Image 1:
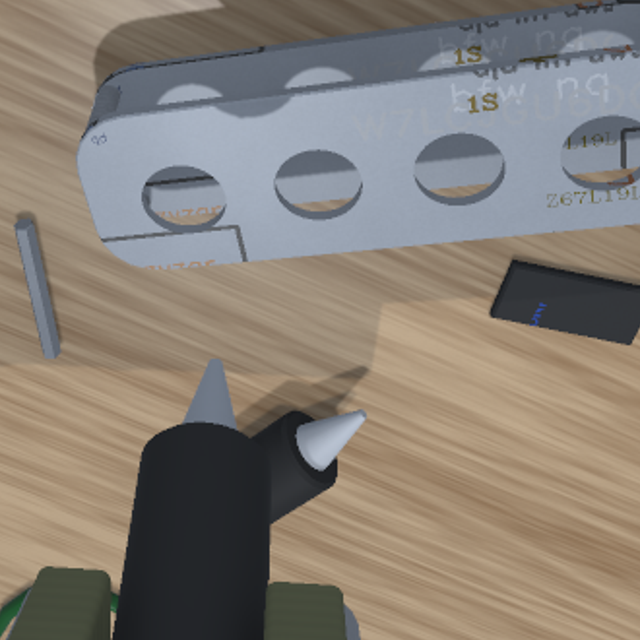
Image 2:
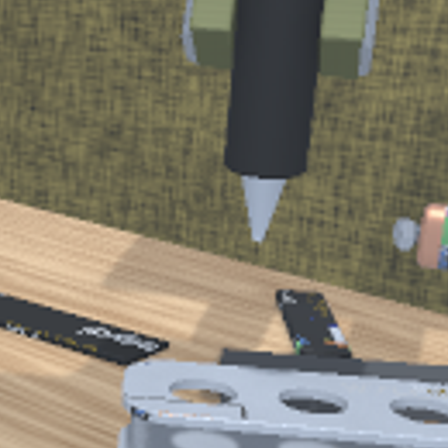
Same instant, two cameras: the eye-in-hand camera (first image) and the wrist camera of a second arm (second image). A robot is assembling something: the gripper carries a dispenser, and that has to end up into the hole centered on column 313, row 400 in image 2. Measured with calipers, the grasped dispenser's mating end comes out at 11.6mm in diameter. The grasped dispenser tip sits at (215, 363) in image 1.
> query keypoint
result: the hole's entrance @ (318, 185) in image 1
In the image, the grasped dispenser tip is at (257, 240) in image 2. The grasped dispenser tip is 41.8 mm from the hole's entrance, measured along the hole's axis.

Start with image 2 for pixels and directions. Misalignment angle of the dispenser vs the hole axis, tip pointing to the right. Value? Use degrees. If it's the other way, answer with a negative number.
0

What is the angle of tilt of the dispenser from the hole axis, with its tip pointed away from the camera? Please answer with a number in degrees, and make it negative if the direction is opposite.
3

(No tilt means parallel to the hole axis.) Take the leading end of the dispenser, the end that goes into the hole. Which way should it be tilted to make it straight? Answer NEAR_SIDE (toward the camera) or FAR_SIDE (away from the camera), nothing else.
NEAR_SIDE

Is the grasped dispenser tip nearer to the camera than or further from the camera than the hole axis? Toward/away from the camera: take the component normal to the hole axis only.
Nearer

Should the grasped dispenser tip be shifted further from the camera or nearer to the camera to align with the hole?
Further

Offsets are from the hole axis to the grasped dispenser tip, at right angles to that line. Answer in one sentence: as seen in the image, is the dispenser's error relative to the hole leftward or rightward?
Its error is leftward.
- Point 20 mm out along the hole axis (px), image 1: (320, 253)
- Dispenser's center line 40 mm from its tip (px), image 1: (192, 610)
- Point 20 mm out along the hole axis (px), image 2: (322, 327)
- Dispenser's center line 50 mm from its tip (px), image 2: (277, 38)
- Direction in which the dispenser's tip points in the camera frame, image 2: [-0.03, 0.95, 0.32]
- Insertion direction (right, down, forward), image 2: [-0.05, 0.96, 0.28]
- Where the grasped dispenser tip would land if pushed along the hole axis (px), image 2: (240, 397)
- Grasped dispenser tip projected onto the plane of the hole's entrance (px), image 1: (230, 204)
